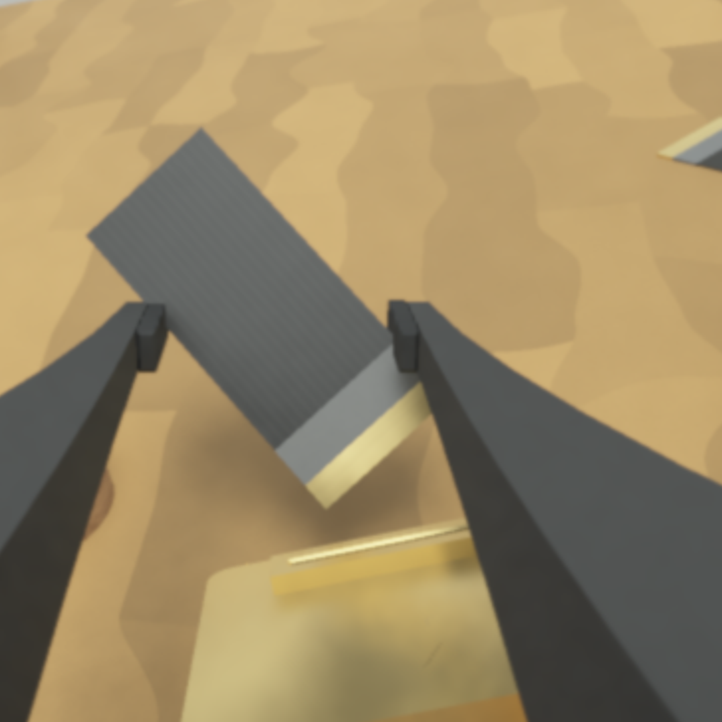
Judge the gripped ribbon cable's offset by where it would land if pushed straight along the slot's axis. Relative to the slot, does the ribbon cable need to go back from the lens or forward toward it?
Forward toward the lens, 9.5 mm.
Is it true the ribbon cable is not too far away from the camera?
No
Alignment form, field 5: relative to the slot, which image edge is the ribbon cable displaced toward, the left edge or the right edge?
Right edge
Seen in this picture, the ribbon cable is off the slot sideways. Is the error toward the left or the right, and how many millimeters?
Toward the right, 3.3 mm
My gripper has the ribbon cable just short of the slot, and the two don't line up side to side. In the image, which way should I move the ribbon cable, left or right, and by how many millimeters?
Left, 3.3 mm
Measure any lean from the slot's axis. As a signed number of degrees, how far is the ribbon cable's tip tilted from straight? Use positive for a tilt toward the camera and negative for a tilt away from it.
+17°
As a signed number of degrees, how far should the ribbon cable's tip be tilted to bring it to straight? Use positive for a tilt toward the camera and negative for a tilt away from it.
-17°
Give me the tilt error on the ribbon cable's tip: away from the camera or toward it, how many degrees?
Toward the camera, 17°
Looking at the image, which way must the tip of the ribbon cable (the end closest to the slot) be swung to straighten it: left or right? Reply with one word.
left
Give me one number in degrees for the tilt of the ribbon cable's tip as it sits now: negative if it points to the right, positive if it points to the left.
-31°
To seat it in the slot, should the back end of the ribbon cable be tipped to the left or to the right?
right
